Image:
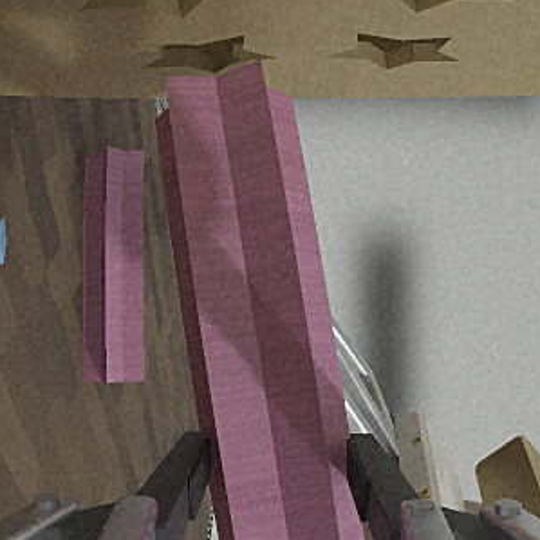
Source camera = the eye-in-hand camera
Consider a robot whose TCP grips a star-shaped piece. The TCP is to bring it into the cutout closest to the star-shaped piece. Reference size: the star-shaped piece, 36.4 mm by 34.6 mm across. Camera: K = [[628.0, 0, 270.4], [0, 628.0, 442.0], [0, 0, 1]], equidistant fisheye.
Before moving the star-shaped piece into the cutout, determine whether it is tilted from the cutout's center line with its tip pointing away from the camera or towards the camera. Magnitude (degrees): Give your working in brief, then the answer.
If it were straight, the star-shaped piece would be seen about 77° from end-on
It's seen about 62° from end-on
Its tail end leans 77 - 62 = 15° towards the camera, so its tip points away from the camera
Answer: 15° away

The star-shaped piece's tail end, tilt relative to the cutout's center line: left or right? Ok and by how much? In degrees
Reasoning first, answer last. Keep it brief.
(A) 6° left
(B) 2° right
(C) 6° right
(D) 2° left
Tip at (220, 95)
50 mm back along its center line: (249, 280)
If it were straight, that would be at (226, 285)
The difference has a component of 21.5 px right
At about 4.04 px/mm, that's 21.5 / 4.04 = 5.3 mm
Its tail end leans asin(5.3 / 50) = 6° that way, so its tip points left
Answer: C

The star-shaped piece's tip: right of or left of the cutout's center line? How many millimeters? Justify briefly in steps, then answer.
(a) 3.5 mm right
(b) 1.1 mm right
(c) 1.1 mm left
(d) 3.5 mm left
Tip at (220, 95), cutout at (205, 56)
Gap along the axis ≈ 12.0 mm
Pushed straight in, it lands at (218, 52)
Its miss has a component of 13.8 px right
Scale that way ≈ 3.9 px/mm
Offset = 13.8 / 3.9 = 3.5 mm
Answer: a

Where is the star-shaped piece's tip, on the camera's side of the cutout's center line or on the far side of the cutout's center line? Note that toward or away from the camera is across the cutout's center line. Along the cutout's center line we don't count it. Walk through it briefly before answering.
Tip at (220, 95), cutout at (205, 56)
Gap along the axis ≈ 12.0 mm
Pushed straight in, it lands at (218, 52)
Its miss has a component of 3.0 px towards the camera
Scale that way ≈ 1.04 px/mm
Offset = 3.0 / 1.04 = 2.9 mm
Answer: camera's side

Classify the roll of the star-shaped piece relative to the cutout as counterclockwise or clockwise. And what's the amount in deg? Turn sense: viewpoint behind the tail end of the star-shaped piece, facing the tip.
2° clockwise

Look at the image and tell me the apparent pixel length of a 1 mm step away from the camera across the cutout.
1.0

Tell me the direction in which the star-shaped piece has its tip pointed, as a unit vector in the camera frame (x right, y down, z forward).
[-0.16, -0.99, -0.07]

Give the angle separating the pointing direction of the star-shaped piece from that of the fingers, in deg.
80

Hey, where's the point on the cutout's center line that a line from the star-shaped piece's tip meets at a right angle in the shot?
(206, 98)

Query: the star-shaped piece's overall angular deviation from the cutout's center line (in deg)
16
